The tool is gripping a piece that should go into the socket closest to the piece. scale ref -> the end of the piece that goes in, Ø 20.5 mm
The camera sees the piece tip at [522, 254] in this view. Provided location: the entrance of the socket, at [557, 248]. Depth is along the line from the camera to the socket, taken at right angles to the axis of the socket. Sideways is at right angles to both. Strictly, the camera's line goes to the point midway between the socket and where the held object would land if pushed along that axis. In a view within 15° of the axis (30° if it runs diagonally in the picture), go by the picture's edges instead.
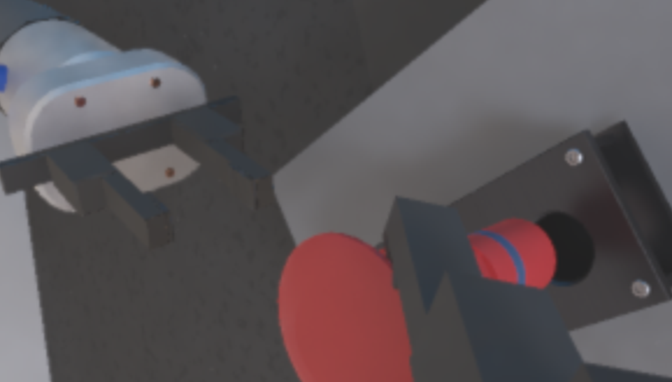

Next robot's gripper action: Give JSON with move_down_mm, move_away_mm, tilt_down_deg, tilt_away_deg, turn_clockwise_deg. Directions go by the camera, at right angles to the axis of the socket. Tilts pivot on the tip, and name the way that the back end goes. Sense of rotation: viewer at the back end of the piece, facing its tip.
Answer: {"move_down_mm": 2.5, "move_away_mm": 3.0, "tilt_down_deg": -1, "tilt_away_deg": -2, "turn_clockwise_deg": 0}
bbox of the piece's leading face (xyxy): [491, 219, 555, 289]
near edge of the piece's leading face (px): [550, 241]
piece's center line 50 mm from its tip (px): [399, 312]
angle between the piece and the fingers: 50.4°
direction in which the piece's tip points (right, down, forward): [0.74, -0.23, 0.63]
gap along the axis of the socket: 21.5 mm
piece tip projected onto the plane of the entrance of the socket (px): [562, 237]
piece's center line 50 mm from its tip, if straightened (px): [401, 306]
